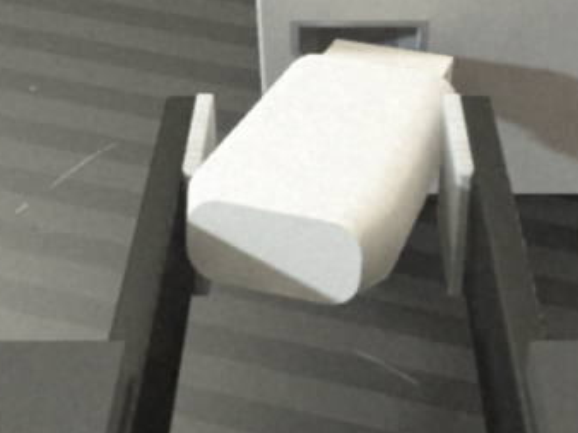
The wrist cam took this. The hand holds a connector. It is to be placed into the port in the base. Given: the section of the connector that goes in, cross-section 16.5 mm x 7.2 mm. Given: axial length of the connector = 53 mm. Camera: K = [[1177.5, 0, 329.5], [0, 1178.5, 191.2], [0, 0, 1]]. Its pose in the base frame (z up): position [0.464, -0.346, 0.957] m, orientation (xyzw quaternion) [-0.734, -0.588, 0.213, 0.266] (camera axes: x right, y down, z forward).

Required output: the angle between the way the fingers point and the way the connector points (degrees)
17°
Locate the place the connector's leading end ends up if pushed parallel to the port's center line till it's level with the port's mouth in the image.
(391, 46)
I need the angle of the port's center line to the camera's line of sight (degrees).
43°
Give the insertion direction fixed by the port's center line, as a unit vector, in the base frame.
[-0.98, 0.22, 0.00]
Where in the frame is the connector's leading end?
(392, 72)
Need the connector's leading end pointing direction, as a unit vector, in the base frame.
[-0.80, 0.46, -0.39]
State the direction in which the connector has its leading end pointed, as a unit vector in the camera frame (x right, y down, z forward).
[0.27, -0.43, 0.86]
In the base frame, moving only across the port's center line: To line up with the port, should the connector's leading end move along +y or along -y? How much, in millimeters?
-y, 4.5 mm
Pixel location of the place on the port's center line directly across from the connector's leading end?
(359, 72)
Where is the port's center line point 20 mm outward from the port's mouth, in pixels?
(361, 153)
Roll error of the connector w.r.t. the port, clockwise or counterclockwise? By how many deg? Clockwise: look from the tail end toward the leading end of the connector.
0°
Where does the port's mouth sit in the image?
(358, 47)
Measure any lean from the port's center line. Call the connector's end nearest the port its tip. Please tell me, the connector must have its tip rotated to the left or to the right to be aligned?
To the left.
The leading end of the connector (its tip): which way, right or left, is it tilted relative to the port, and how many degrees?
Right, 15°
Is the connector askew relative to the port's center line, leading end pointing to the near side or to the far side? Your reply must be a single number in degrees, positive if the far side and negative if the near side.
25
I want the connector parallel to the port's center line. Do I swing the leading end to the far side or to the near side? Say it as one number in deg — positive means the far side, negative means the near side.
-25
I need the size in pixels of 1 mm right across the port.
7.1
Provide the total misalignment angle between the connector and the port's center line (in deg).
28°
